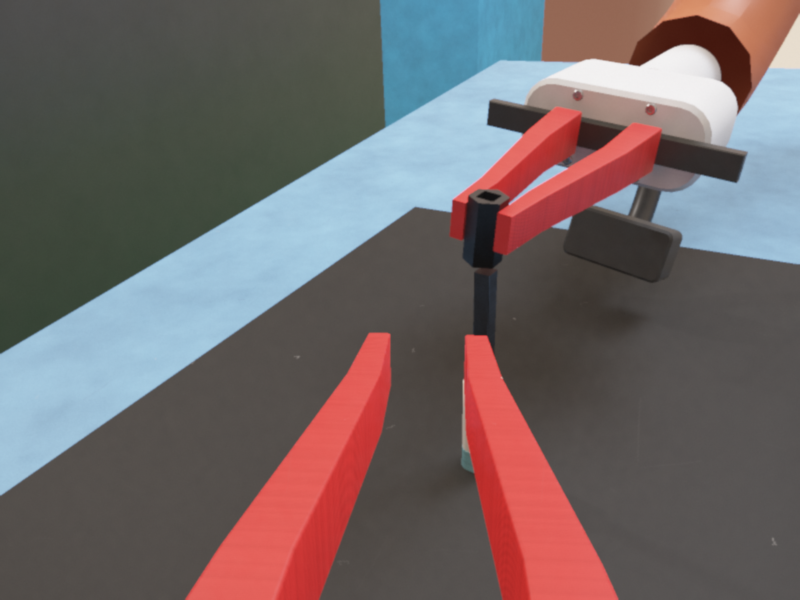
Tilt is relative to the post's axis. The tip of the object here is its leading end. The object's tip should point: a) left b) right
b

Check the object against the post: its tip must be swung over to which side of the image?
Right

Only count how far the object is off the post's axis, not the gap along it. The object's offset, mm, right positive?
-1.4 mm

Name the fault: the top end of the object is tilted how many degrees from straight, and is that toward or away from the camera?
4.2 degrees toward the camera
